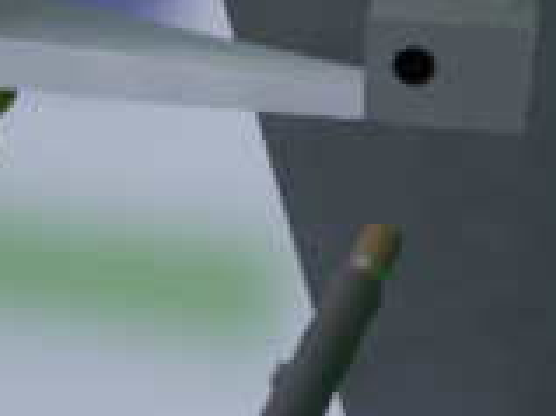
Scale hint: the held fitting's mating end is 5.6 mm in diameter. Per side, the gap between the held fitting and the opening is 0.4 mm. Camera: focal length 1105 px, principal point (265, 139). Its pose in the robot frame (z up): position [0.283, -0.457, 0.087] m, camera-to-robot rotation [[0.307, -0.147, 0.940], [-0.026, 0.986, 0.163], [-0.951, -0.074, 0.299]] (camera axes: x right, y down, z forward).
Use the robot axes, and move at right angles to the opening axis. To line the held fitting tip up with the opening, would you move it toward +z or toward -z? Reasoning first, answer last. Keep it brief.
Move to the right ≈ -1.0 mm, along [0.15, 0.16, -0.97]
Move away from the viewer ≈ -12.9 mm, along [0.28, 0.94, 0.20]
z: -1.0 × -0.97 + -12.9 × 0.2 = -1.6 mm
So: -z
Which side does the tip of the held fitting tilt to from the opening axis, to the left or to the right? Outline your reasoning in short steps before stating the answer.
Tip at (384, 237)
30 mm back along its center line: (295, 409)
If it were straight, that would be at (355, 373)
The difference has a component of 52.0 px to the left
At about 8.52 px/mm, that's 52.0 / 8.52 = 6.1 mm
Its rear end leans asin(6.1 / 30) = 12° that way, so its tip points to the right
So: Right
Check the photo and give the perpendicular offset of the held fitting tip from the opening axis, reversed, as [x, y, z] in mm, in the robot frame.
[-3.7, -12.3, -1.6]
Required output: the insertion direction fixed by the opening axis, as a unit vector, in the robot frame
[0.95, -0.30, 0.10]
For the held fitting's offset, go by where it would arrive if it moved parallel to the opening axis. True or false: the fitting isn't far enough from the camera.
False
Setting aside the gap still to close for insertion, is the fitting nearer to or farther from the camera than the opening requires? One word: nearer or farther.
farther
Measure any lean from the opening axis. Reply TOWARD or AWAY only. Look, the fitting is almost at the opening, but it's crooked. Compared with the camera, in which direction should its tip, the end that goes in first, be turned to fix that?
AWAY
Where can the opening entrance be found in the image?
(414, 66)
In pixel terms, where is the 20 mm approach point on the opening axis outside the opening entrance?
(401, 121)
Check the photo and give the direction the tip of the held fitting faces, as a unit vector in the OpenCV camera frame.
[0.43, -0.64, 0.64]
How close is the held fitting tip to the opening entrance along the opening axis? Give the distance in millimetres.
30.4 mm
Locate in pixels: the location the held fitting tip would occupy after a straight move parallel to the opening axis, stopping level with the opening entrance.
(405, 139)
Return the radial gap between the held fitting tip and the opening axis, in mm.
12.9 mm
